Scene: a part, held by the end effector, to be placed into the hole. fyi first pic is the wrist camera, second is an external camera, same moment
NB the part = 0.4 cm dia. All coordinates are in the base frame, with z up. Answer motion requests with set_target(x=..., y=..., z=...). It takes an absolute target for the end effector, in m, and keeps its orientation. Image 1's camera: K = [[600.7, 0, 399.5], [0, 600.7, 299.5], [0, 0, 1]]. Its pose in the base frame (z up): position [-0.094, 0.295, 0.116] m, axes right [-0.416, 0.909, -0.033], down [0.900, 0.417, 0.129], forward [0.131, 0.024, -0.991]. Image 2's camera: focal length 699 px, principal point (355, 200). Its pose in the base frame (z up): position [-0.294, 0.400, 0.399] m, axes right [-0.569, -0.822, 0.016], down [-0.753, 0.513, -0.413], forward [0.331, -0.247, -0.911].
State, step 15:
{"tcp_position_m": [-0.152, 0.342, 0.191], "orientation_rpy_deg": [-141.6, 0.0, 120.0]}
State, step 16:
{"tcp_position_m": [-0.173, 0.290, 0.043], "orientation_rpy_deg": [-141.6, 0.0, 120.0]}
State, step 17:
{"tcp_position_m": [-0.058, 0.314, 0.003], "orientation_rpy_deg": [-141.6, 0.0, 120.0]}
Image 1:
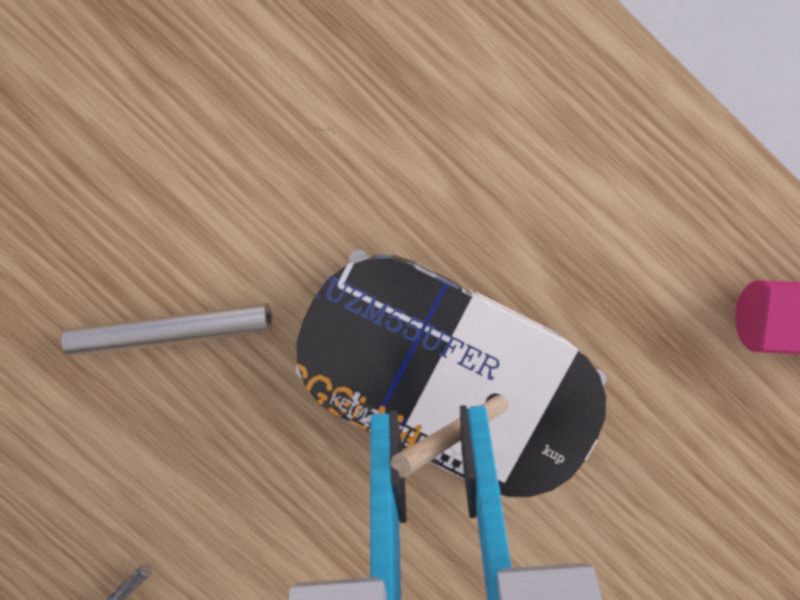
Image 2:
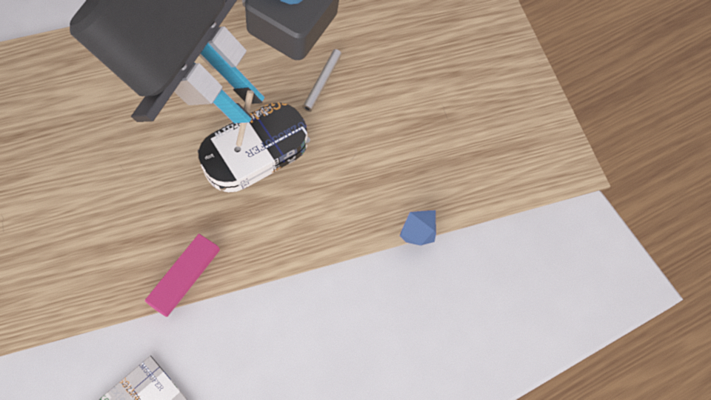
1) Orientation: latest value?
[-141.6, 0.0, 120.0]
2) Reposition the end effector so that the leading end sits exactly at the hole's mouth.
set_target(x=-0.056, y=0.315, z=-0.006)
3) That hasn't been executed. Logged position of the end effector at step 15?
[-0.152, 0.342, 0.191]
